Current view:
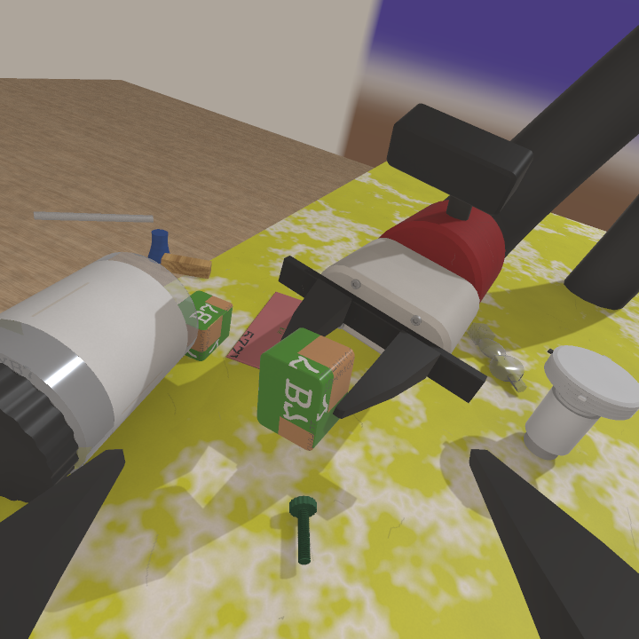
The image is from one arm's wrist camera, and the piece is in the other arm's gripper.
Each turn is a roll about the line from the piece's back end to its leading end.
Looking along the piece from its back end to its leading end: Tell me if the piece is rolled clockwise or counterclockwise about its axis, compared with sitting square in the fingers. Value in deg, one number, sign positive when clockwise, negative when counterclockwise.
12
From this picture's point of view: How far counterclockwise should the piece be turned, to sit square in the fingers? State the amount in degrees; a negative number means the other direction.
-12
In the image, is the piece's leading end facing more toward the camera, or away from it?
Toward
